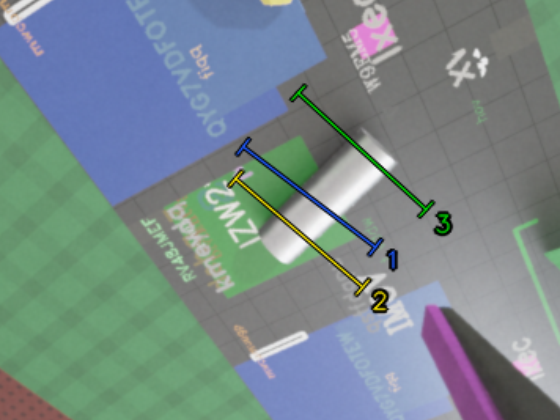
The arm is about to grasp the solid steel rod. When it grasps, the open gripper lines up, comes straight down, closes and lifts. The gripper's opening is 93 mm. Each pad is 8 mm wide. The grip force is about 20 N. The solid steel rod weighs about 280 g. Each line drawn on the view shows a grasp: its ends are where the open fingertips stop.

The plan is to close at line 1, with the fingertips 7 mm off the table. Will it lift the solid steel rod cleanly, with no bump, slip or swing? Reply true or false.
true
